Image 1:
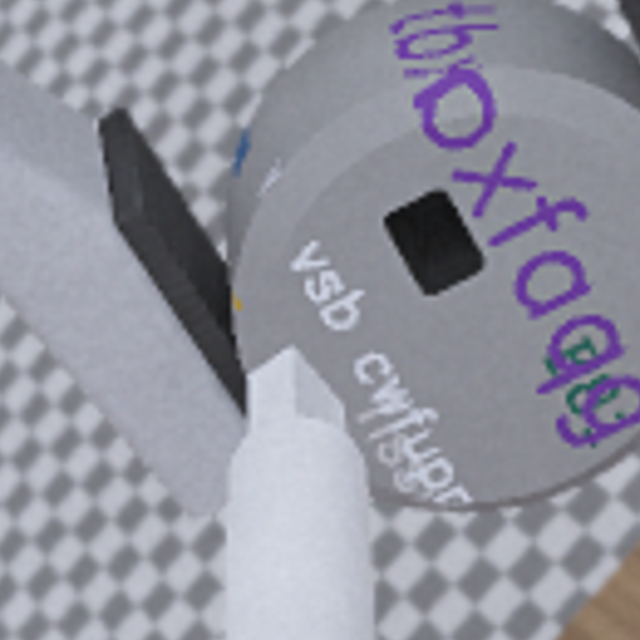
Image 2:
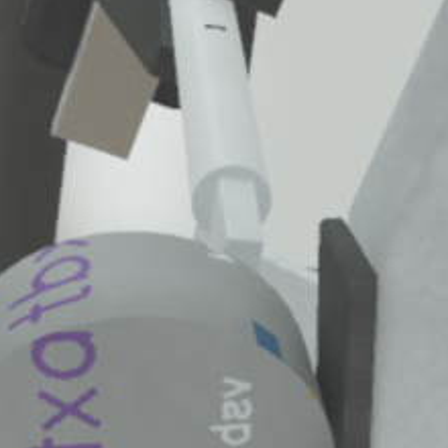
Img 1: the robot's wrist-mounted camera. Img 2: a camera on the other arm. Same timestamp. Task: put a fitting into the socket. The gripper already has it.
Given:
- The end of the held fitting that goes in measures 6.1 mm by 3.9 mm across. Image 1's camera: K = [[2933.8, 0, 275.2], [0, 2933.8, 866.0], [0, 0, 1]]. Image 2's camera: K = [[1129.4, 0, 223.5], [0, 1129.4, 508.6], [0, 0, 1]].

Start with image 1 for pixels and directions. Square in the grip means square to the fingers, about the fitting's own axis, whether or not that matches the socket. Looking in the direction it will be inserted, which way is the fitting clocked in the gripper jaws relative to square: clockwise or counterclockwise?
Clockwise
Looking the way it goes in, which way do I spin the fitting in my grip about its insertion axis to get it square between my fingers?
Counterclockwise
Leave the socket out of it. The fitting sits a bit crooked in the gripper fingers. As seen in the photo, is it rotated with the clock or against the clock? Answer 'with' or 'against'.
with
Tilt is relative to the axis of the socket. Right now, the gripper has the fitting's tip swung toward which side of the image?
Right
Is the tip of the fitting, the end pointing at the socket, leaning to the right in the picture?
Yes
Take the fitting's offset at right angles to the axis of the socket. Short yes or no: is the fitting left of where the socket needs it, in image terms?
Yes
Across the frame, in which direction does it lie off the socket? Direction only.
left
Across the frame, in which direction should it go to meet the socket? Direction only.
right
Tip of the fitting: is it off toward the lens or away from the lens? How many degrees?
Away from the lens, 3°
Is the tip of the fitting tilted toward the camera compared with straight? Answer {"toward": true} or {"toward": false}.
{"toward": false}
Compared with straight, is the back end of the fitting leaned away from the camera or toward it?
Toward the camera
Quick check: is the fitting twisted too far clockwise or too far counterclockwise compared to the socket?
counterclockwise
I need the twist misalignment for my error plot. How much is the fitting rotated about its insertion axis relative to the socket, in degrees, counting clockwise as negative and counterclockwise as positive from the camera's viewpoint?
9°
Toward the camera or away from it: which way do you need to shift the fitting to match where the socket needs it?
Toward
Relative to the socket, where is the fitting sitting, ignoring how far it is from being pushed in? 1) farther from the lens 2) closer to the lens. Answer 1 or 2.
1
